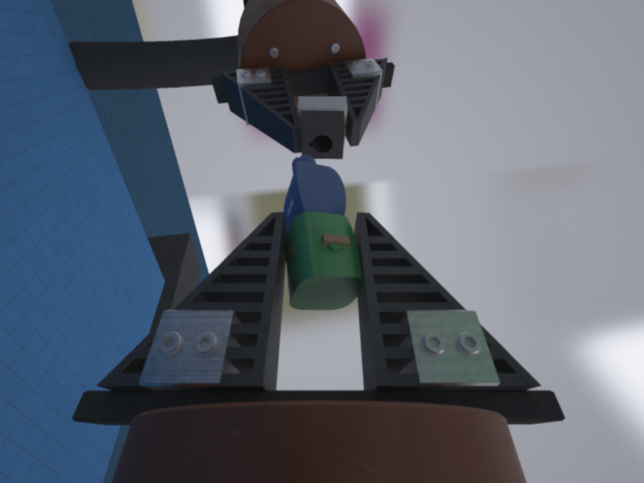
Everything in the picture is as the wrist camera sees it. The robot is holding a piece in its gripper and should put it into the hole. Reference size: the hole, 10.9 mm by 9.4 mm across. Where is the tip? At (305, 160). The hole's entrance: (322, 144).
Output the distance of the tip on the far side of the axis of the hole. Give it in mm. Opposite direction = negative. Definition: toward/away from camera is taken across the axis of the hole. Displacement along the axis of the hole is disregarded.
1.9
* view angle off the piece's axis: 37.3 degrees

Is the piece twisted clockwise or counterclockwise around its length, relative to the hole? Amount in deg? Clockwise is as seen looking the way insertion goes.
clockwise, 18.7 degrees

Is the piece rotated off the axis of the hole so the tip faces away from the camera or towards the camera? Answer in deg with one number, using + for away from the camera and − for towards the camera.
0.6

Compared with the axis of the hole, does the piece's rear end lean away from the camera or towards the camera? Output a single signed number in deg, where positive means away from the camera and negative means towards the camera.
-0.6

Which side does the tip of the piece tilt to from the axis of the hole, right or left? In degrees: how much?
left, 7.8 degrees

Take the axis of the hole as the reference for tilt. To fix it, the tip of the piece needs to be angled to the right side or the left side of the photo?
It needs to be angled to the right side.
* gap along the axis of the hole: 9.5 mm
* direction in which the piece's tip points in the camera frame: [-0.14, -0.80, 0.59]

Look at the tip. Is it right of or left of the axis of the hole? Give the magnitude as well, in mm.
left, 7.7 mm

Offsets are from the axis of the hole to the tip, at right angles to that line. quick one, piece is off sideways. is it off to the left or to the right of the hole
to the left
